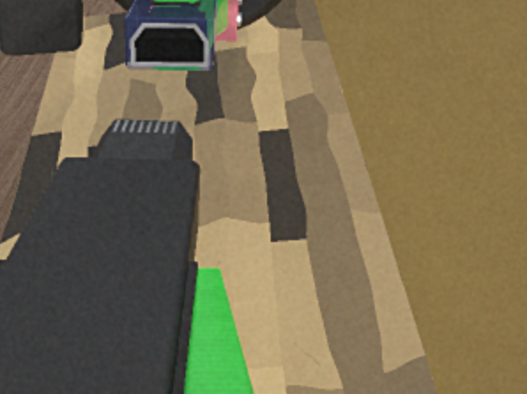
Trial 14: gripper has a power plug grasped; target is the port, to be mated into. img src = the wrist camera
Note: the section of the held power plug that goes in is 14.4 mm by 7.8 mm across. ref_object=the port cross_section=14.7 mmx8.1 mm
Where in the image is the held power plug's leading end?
[147, 141]

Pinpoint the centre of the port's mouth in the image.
[169, 45]

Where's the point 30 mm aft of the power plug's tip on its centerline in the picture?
[99, 294]

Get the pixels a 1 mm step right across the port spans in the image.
4.7

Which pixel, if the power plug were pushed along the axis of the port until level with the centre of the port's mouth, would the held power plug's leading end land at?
[170, 52]

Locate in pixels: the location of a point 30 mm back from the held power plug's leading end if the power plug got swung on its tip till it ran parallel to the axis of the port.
[105, 306]

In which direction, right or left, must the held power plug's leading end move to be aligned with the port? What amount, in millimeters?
left, 0.6 mm

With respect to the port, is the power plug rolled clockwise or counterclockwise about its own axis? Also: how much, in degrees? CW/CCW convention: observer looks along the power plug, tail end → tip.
clockwise, 1°

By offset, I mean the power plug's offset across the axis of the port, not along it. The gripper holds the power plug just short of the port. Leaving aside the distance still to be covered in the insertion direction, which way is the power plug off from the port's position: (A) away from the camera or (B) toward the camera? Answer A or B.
A

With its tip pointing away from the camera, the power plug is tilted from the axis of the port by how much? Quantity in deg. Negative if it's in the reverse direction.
3

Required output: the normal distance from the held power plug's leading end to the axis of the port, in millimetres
1.8 mm
